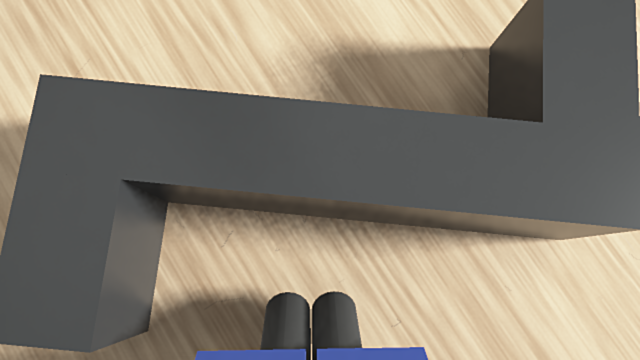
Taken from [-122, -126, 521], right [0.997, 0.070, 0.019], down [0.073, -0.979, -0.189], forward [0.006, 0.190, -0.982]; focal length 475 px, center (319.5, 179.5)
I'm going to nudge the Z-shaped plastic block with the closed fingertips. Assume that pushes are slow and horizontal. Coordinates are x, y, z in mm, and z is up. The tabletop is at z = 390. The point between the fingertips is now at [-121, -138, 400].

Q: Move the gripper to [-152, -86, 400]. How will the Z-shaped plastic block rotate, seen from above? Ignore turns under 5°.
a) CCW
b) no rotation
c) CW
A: c

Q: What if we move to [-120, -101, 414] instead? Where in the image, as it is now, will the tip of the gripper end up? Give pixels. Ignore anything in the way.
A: [329, 163]
